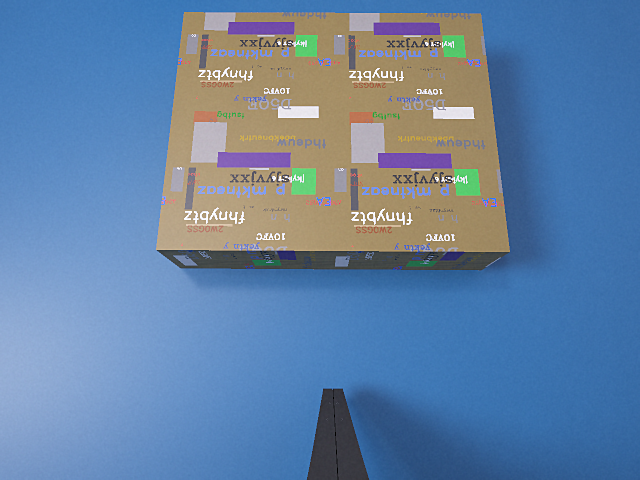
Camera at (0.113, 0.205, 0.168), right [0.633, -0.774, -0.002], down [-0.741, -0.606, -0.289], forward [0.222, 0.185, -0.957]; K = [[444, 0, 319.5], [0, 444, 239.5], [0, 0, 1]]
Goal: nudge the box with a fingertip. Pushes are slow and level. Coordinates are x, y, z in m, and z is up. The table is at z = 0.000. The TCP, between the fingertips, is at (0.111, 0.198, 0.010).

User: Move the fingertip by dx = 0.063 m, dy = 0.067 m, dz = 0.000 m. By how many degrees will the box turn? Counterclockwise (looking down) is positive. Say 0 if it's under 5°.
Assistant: -11
